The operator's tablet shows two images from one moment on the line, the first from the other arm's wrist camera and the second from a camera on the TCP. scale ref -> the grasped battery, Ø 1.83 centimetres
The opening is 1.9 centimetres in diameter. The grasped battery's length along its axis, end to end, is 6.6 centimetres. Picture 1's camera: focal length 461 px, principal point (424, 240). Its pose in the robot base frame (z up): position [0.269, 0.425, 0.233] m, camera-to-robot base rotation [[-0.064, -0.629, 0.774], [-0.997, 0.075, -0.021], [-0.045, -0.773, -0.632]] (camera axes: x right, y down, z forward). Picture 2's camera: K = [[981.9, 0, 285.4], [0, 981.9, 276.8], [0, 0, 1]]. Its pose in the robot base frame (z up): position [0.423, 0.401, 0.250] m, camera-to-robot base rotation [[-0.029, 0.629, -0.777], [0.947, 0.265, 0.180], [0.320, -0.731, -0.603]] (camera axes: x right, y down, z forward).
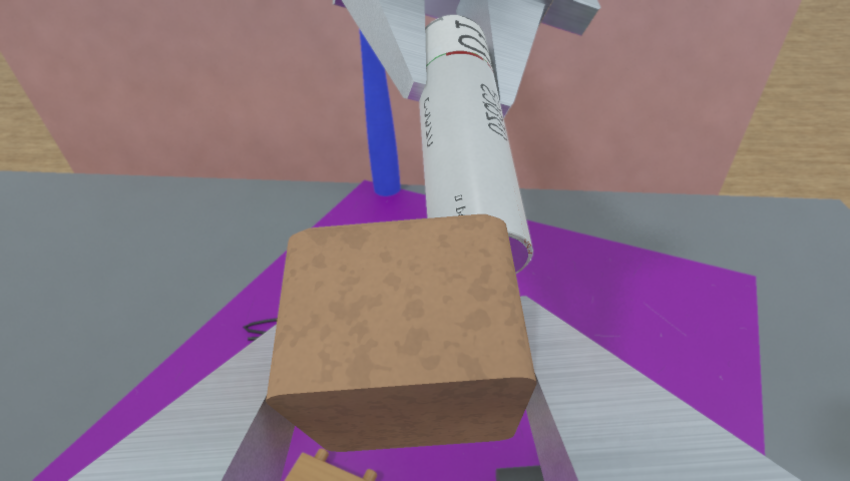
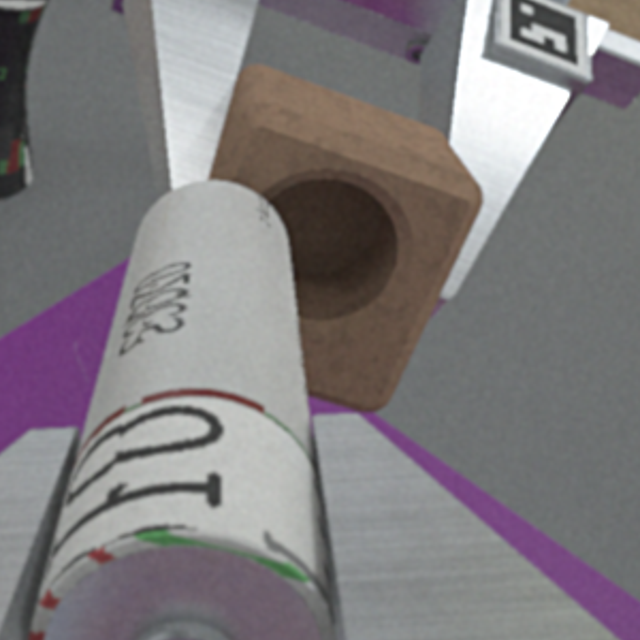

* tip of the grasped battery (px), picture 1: (481, 261)
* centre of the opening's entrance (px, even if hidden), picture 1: (407, 265)
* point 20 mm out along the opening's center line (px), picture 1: (404, 178)
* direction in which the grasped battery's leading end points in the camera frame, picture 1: [0.05, 0.82, -0.57]
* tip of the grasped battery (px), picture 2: (212, 252)
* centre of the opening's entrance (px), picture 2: (323, 257)
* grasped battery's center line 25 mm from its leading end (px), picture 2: (205, 348)
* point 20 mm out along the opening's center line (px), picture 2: (338, 329)
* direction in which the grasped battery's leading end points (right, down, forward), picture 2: [-0.04, -0.39, 0.92]
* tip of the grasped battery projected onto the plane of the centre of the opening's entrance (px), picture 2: (212, 247)
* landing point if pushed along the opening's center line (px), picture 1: (483, 269)

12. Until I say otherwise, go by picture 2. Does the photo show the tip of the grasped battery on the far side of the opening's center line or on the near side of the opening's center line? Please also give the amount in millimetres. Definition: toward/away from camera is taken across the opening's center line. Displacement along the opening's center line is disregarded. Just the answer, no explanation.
near side, 2.3 mm

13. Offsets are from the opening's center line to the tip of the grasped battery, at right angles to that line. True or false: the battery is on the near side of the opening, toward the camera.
True

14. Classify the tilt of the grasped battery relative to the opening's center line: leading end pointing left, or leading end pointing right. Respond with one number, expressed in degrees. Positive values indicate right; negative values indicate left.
0
